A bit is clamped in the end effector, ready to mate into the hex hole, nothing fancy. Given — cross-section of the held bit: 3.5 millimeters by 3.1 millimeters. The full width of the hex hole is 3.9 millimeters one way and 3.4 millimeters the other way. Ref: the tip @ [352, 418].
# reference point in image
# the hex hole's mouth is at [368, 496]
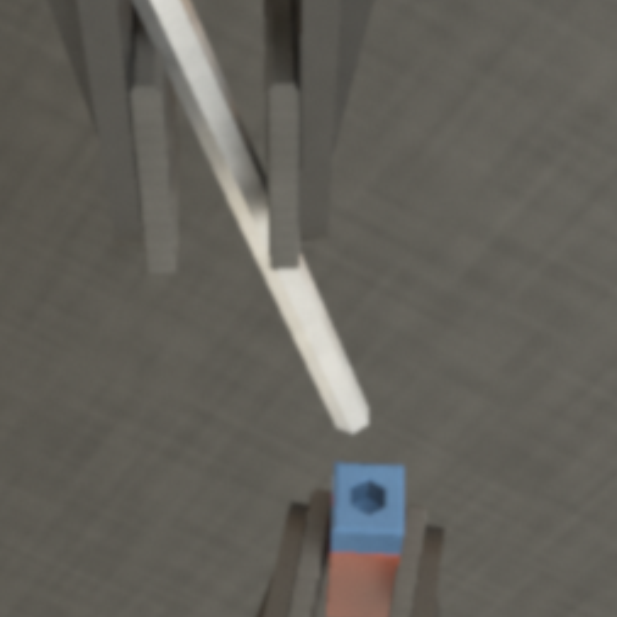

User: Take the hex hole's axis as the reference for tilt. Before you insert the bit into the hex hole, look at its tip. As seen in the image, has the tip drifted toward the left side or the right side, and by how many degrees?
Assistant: The right side, 14.4 degrees
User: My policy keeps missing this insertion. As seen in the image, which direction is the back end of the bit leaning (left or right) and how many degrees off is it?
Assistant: Left, 14.4 degrees
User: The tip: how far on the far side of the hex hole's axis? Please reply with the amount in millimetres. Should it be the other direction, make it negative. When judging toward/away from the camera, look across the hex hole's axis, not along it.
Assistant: 3.4
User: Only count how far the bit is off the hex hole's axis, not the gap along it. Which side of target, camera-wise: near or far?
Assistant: Far.
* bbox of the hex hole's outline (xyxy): [351, 479, 385, 513]
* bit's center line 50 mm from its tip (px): [205, 97]
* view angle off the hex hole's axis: 25.6°
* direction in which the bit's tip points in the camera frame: [0.24, 0.57, 0.78]
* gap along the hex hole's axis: 9.6 mm
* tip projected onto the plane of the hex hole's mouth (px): [349, 463]
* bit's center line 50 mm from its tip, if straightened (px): [380, 86]
